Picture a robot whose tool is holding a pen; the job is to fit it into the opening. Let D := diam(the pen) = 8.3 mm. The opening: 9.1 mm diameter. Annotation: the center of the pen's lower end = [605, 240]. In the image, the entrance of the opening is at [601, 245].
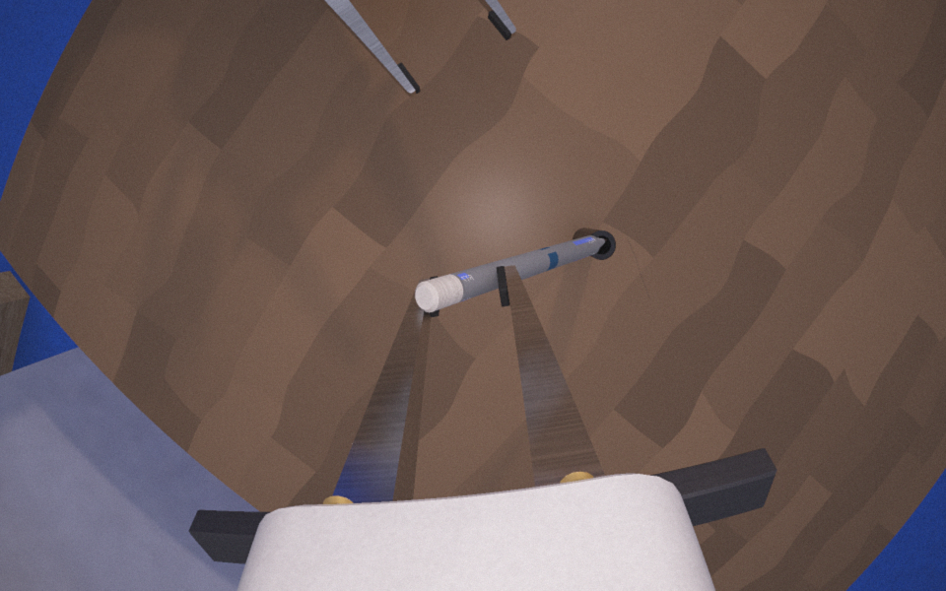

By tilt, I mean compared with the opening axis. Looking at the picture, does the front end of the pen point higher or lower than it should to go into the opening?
higher
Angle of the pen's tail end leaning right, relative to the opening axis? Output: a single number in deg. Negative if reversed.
-35
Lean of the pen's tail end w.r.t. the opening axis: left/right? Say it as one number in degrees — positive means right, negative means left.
-35
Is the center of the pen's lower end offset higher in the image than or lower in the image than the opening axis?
Higher
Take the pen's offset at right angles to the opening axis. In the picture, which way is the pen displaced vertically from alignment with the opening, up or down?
Up
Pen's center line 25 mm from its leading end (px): [583, 247]
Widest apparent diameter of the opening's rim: 19 px
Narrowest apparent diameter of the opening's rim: 18 px
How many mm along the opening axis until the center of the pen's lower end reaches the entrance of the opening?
Can't tell exactly from nearly end-on: about 2 to 28 mm. A look from the side would help.
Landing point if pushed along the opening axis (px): [601, 239]
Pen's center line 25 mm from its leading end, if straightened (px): [618, 243]
